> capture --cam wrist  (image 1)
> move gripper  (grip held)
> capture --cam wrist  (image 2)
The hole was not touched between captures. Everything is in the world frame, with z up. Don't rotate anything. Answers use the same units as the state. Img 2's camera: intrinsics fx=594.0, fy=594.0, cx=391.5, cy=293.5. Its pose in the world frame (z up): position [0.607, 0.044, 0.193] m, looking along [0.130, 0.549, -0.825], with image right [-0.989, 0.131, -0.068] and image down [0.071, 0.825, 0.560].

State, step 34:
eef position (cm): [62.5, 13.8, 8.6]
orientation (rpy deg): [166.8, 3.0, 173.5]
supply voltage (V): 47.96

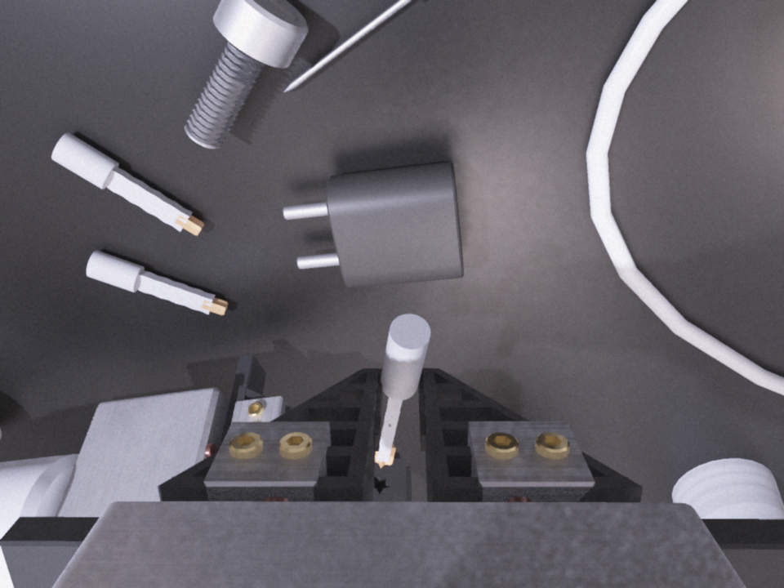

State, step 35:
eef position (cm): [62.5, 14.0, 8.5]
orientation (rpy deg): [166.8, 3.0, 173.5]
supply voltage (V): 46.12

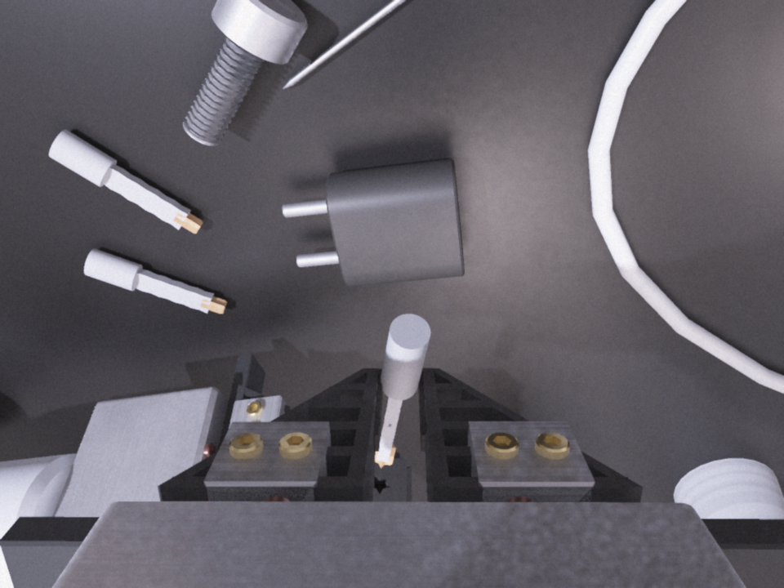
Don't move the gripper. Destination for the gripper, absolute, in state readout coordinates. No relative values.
[62.5, 14.0, 8.5]

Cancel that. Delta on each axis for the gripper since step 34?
[0.0, 0.2, -0.1]

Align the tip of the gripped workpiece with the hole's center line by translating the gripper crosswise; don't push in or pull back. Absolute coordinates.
[62.6, 14.0, 8.7]
